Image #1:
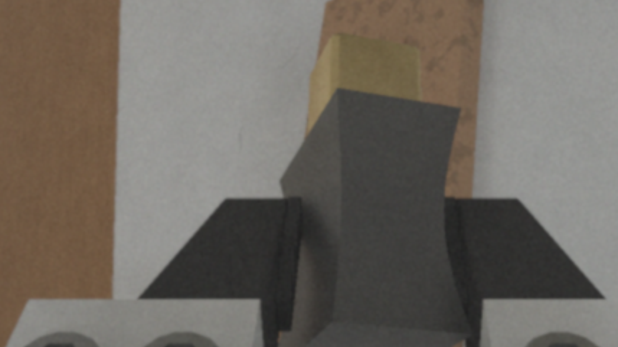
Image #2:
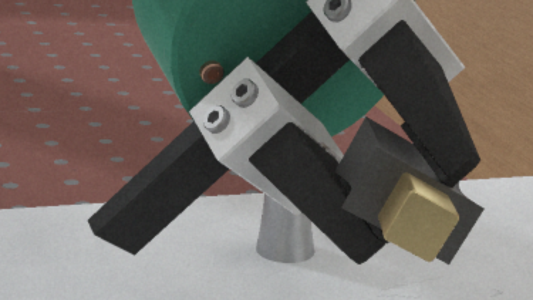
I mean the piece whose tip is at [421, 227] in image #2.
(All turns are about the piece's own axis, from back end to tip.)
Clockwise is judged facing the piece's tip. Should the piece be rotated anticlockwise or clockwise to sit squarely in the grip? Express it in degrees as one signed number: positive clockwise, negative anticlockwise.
19
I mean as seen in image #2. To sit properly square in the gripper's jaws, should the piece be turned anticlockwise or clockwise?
clockwise
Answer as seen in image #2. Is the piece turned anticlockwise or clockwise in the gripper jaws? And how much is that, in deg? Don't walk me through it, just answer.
19° anticlockwise
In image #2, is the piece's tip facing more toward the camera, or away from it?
toward
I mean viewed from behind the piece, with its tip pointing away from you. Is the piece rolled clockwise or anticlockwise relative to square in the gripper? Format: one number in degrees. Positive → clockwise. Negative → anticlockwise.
19
